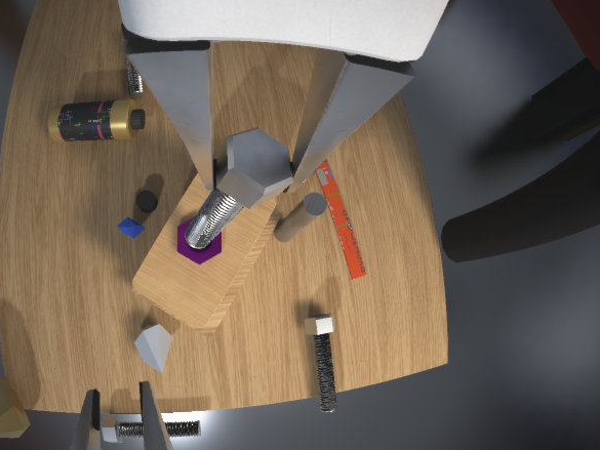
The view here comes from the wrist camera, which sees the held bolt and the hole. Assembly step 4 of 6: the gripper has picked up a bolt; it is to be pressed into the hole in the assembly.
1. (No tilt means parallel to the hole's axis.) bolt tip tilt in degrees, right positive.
-18
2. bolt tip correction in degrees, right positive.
18
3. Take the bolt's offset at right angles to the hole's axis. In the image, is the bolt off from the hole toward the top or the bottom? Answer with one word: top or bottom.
bottom
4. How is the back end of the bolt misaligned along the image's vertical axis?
Tilted up
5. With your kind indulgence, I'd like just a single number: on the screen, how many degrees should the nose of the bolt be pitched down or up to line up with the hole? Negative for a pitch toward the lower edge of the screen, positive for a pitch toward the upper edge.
+9°
